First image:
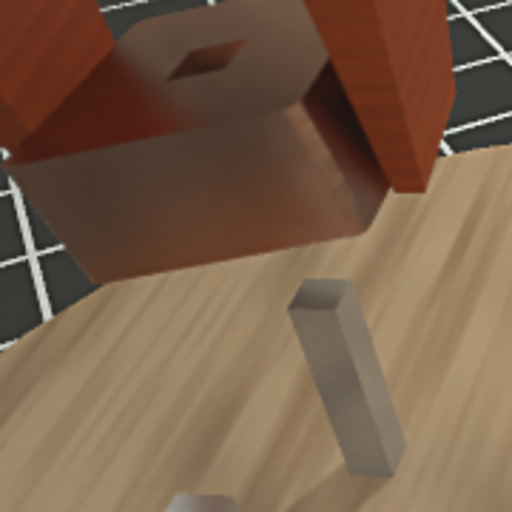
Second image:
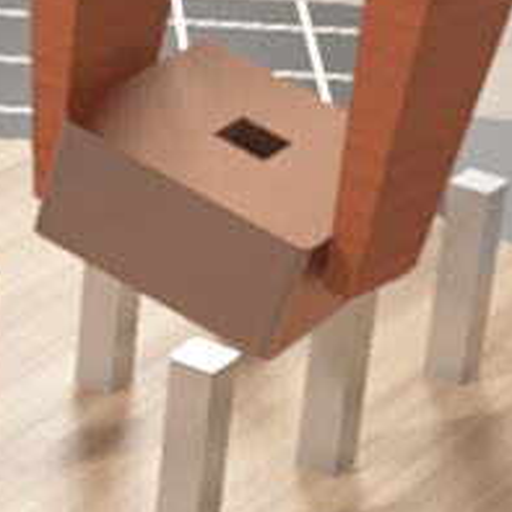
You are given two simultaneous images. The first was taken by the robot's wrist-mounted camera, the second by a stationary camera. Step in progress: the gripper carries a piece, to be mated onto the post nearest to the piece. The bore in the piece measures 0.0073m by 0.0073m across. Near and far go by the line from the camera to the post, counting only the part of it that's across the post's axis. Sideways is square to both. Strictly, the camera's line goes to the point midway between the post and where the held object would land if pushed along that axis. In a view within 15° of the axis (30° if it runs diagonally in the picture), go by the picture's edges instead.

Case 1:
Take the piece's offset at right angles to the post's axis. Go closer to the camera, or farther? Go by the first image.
Closer.
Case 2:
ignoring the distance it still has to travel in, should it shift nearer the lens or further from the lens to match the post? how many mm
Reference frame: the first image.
nearer the lens, 3 mm
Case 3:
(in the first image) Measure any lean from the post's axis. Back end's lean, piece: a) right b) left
b
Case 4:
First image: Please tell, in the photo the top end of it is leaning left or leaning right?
left
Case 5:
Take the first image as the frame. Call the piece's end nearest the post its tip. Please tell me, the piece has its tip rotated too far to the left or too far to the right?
Too far to the right.
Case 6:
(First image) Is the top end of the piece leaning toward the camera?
No
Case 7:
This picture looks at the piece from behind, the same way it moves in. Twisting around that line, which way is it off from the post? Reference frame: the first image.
Counterclockwise.
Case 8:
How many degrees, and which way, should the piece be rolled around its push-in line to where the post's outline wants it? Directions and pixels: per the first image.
3° clockwise.
